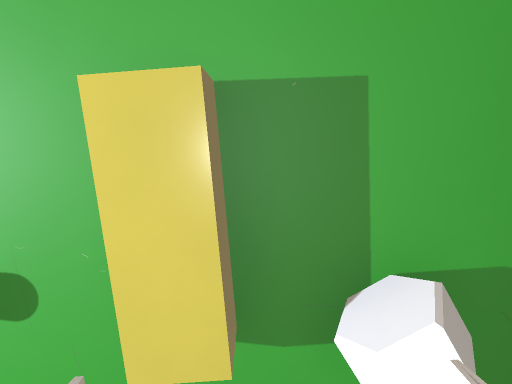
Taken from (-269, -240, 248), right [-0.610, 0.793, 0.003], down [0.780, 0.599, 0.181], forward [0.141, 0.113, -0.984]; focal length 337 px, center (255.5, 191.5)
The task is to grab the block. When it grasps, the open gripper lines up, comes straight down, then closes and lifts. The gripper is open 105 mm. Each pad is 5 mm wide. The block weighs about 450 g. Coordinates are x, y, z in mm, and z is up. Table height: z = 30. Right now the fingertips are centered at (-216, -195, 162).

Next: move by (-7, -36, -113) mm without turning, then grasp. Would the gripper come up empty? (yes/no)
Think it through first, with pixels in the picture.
Open fingertips: (132, 204) and (306, 196)
Their height above the table: 19 mm
Way in: a finger hits the block at (105, 213).
Answer: yes
